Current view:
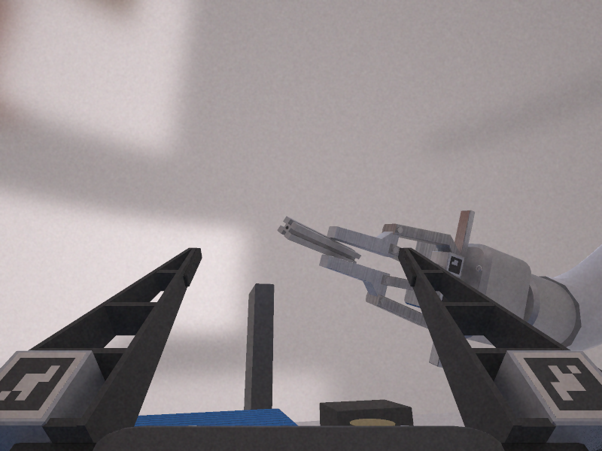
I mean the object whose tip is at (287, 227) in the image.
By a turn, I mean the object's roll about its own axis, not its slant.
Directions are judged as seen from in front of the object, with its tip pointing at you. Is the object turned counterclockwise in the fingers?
no
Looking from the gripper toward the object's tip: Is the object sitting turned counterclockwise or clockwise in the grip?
counterclockwise
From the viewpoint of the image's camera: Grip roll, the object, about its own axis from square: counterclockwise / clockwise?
clockwise
